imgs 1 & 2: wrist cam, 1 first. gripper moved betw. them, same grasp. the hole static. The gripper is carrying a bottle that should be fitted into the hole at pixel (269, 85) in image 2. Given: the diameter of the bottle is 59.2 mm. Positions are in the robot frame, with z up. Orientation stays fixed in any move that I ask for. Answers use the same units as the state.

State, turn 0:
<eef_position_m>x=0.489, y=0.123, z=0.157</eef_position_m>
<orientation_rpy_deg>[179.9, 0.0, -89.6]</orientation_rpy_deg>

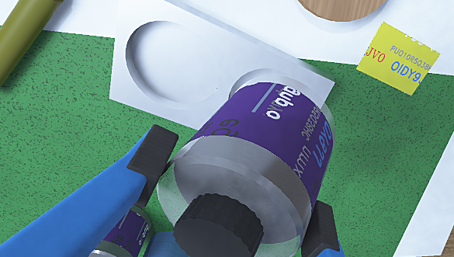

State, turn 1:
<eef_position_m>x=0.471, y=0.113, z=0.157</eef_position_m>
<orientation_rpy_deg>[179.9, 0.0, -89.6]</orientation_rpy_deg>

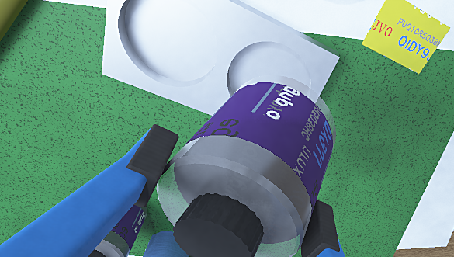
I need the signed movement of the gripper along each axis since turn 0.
x=-0.018, y=-0.010, z=0.000

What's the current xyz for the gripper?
x=0.471, y=0.113, z=0.157
